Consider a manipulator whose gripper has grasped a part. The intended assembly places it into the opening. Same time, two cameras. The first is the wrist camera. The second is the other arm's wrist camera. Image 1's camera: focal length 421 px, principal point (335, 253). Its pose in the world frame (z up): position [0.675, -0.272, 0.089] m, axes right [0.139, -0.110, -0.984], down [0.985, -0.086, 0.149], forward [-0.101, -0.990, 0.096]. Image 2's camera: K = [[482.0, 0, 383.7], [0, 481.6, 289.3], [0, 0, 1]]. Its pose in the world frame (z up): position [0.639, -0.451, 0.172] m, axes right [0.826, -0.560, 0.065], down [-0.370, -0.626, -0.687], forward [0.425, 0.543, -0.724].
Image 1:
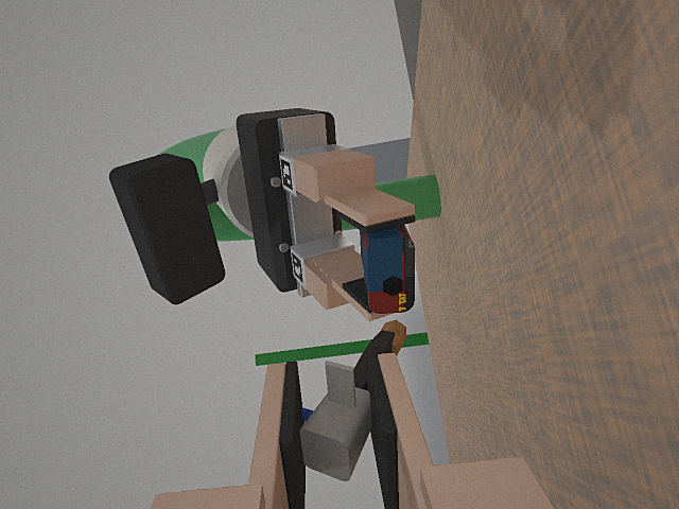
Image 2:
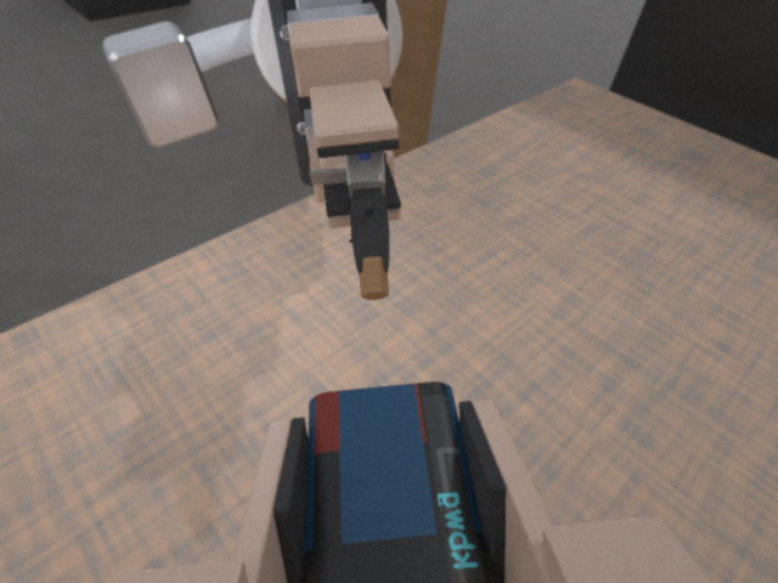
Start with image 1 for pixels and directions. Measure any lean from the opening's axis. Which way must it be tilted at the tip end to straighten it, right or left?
left
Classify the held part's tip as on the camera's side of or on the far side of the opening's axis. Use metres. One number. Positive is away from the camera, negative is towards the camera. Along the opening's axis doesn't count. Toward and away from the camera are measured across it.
-0.0032
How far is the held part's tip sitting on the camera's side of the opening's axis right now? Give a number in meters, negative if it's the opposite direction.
0.0032
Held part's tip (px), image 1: (396, 329)
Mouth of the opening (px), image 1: (393, 286)
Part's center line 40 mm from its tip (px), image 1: (330, 444)
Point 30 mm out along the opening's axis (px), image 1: (408, 338)
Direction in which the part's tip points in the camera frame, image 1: [0.43, -0.41, 0.80]
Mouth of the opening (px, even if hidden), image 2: (398, 408)
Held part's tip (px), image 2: (375, 296)
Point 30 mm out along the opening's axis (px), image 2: (386, 301)
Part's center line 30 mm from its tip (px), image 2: (366, 186)
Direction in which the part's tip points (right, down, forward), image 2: [0.08, 0.94, -0.32]
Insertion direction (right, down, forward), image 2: [0.08, 0.70, -0.71]
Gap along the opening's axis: 0.0291 m
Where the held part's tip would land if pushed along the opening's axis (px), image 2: (385, 400)
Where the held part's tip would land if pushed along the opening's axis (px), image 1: (383, 279)
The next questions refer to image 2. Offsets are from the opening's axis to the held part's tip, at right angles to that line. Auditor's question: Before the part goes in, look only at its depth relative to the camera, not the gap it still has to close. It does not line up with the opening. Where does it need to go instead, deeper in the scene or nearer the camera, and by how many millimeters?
Deeper in the scene, 3.3 mm
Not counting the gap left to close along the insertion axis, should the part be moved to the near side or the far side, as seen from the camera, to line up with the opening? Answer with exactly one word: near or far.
far
